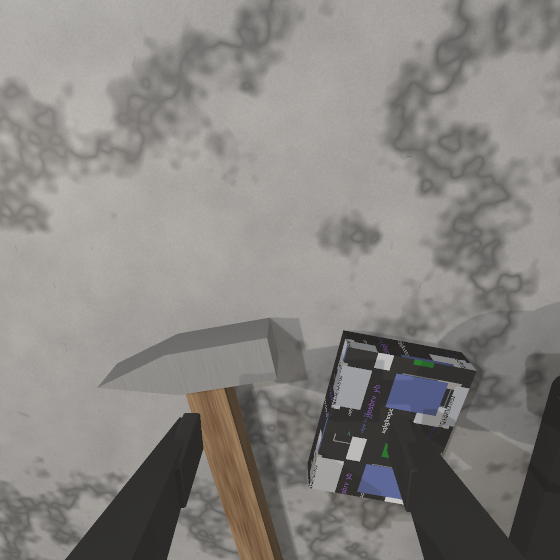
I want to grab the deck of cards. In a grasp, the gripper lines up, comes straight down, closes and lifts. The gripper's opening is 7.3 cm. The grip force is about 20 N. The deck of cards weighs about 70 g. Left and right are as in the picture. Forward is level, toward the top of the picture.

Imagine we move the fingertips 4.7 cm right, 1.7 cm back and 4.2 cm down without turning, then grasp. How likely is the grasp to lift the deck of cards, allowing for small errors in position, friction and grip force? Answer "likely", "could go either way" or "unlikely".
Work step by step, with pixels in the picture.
Open fingertips: [315, 402] and [460, 404]
Their height above the table: 0.7 cm
Way in: clear.
The fingers overlap it by 1.0 cm from their tips.
Width at the pads: 6.4 cm
Once gripped, the pads press on it about 10° from head-on.
Weight: about 70 g
Center of mass: [383, 421], 1.1 cm horizontally from the middle of where it's gripped
The pads can hold that.
Answer: likely

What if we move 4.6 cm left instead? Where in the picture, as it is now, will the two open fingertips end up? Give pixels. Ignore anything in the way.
[87, 428] and [269, 430]

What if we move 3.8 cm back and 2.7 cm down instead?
[219, 454] and [368, 456]
